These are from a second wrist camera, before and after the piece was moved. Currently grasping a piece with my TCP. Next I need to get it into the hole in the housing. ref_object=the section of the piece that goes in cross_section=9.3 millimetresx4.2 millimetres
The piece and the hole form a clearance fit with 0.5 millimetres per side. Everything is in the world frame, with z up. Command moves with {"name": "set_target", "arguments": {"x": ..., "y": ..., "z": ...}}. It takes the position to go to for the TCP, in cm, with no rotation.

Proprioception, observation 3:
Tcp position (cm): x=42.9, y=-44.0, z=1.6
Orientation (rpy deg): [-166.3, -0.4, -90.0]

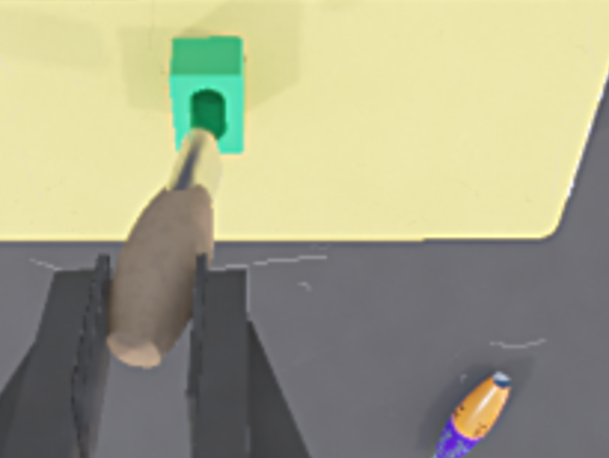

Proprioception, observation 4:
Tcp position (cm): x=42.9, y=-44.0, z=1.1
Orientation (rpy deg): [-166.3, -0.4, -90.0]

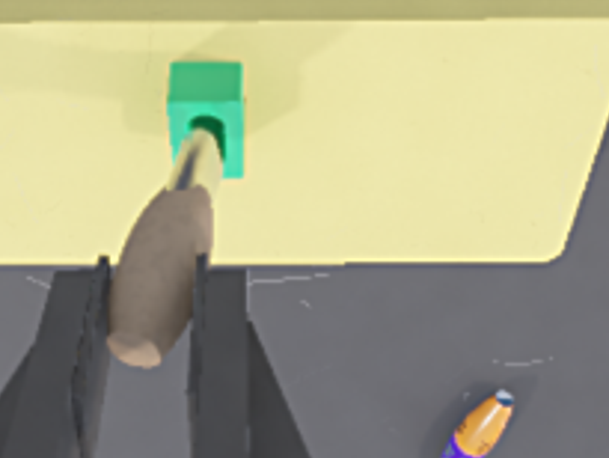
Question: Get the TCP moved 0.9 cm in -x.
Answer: {"name": "set_target", "arguments": {"x": 42.0, "y": -44.0, "z": 1.1}}

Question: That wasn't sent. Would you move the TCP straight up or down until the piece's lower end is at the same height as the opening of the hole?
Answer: {"name": "set_target", "arguments": {"x": 42.9, "y": -44.0, "z": 0.7}}

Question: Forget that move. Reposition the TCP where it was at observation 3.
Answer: {"name": "set_target", "arguments": {"x": 42.9, "y": -44.0, "z": 1.6}}
